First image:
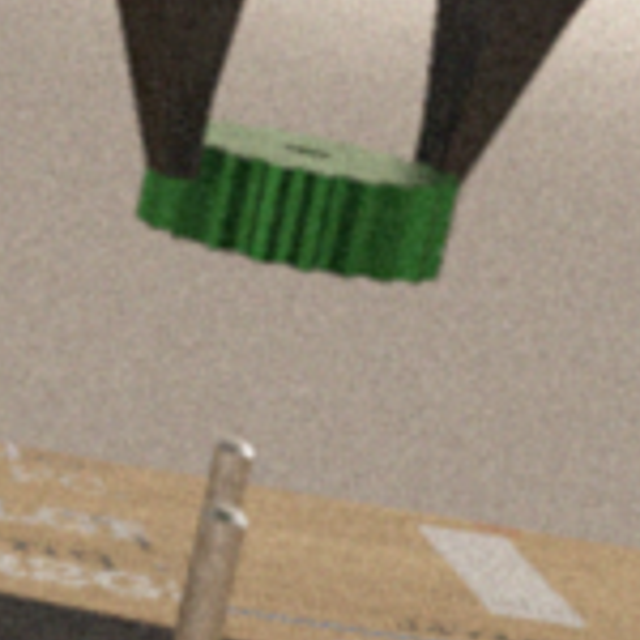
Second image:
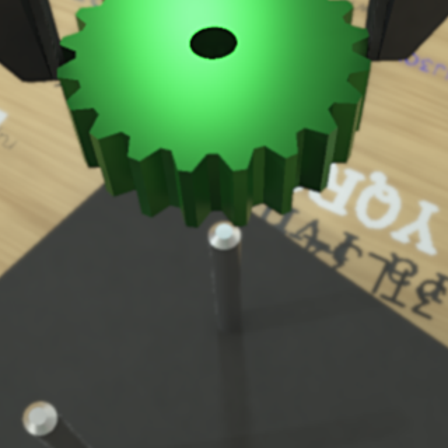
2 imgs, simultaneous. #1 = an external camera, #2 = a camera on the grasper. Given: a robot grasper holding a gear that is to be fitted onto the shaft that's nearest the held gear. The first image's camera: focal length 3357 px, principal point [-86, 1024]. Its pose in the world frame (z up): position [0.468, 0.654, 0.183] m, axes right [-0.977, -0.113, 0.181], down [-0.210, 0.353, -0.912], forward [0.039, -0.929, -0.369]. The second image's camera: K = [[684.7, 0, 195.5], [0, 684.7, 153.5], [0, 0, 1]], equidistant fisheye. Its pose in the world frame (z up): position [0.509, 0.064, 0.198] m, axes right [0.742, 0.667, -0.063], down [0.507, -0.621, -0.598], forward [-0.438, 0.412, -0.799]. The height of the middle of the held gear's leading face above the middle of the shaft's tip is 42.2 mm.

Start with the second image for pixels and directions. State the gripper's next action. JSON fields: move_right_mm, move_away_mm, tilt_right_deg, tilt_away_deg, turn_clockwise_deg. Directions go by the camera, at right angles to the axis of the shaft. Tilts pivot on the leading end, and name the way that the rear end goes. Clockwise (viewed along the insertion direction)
{"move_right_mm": 0.0, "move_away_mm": 0.0, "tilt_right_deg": 0, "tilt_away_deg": 0, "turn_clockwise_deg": 0}
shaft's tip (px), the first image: [227, 508]
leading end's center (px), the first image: [286, 245]
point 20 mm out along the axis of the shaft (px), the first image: [255, 385]
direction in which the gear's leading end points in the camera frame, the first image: [-0.18, 0.91, 0.37]
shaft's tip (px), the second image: [224, 231]
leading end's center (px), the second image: [216, 104]
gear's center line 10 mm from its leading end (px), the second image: [214, 63]
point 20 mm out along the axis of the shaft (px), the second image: [221, 179]
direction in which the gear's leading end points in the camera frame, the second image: [0.06, 0.60, 0.80]
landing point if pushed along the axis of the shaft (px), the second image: [224, 231]
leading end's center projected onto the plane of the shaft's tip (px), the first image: [227, 508]

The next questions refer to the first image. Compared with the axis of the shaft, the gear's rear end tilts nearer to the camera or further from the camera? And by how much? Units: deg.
0 deg
